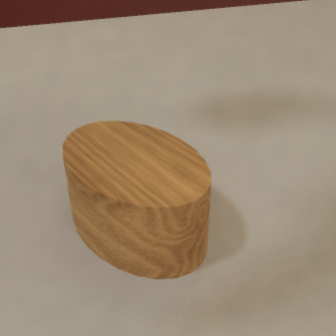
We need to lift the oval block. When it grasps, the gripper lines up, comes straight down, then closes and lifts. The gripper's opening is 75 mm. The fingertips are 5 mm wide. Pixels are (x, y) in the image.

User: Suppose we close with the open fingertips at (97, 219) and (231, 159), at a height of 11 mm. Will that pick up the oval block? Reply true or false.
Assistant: false
